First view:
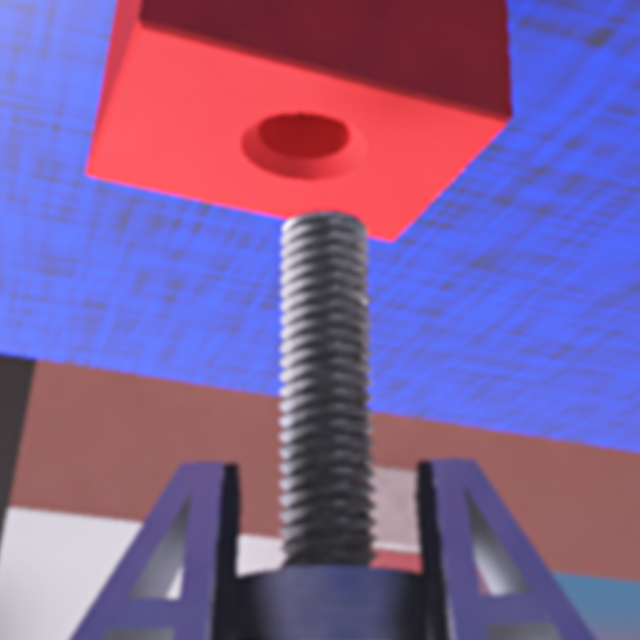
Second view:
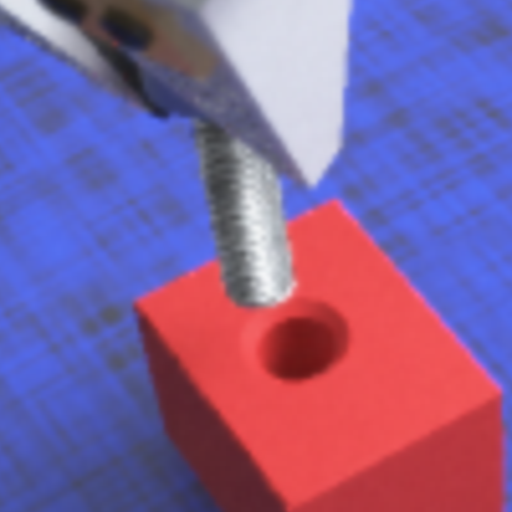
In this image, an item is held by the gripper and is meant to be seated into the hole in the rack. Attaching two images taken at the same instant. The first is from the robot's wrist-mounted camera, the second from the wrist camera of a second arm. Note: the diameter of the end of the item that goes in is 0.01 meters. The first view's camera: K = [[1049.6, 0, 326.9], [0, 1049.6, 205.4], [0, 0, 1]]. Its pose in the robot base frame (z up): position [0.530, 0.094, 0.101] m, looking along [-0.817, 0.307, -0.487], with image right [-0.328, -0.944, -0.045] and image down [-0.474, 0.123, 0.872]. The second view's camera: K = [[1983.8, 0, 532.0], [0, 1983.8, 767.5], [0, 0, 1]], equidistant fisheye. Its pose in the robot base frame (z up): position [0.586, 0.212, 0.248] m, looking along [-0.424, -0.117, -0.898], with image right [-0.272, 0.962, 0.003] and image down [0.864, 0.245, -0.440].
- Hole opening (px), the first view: (303, 148)
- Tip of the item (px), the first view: (324, 226)
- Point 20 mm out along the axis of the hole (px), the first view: (293, 298)
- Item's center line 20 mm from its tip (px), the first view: (327, 397)
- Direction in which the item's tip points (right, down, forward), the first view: [-0.01, -0.89, 0.45]
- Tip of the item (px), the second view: (259, 285)
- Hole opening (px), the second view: (295, 340)
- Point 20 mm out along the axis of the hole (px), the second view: (281, 245)
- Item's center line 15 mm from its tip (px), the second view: (245, 205)
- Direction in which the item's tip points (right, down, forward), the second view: [0.02, 0.50, 0.87]
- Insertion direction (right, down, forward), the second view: [0.00, 0.44, 0.90]
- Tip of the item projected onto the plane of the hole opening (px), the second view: (268, 339)
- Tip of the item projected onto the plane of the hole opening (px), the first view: (329, 140)
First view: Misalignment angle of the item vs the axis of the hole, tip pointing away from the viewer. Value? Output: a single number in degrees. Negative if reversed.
-2
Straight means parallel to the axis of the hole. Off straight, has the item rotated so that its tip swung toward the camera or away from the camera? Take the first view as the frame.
Toward the camera
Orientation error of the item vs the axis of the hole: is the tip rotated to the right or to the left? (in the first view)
Left
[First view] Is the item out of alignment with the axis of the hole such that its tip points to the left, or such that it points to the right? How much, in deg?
3° left
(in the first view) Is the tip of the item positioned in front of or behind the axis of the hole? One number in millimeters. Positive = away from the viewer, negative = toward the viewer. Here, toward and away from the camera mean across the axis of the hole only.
-2.2
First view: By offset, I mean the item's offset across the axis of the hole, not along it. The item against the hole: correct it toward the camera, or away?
away
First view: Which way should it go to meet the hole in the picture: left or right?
Left
